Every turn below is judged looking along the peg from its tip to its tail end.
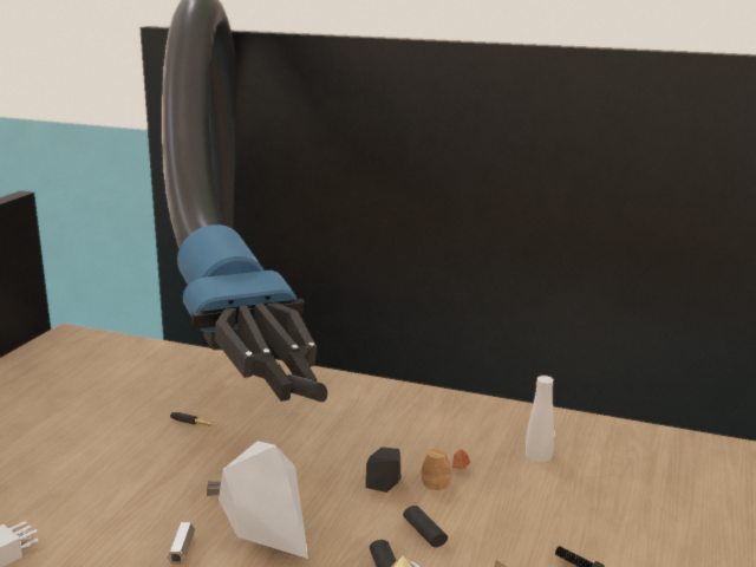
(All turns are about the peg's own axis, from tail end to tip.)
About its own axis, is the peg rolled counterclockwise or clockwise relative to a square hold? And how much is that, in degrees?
counterclockwise, 16.8°
